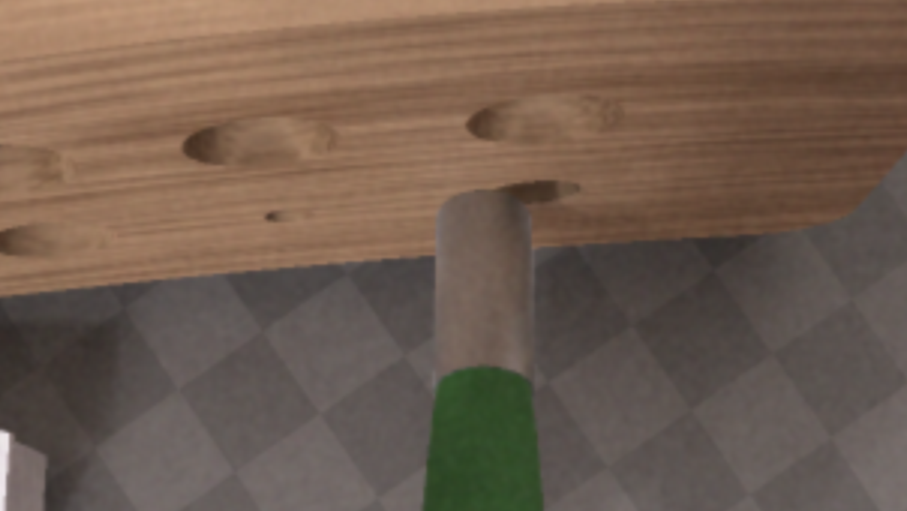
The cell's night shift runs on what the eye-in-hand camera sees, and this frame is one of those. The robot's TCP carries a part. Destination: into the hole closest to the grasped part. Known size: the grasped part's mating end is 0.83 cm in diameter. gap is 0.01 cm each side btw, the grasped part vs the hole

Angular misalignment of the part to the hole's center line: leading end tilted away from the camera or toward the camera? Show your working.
If it were straight, the part would be seen about 75° from end-on
It's seen about 54° from end-on
Its rear end leans 75 - 54 = 21° toward the camera, so its leading end points away from the camera
=> Away

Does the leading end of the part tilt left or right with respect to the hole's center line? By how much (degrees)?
Right, 4°

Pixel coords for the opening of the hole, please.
(532, 196)

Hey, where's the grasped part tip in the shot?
(483, 216)

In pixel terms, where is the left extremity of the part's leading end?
(438, 218)

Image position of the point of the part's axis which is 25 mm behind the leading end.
(483, 473)

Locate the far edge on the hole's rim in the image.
(533, 208)

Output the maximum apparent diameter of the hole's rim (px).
98 px

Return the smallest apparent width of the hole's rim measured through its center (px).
26 px

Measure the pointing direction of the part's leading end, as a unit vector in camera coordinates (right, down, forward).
[0.04, -0.92, 0.38]

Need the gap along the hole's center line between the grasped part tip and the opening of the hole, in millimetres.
1.6 mm

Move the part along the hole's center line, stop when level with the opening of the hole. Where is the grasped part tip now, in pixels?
(482, 199)
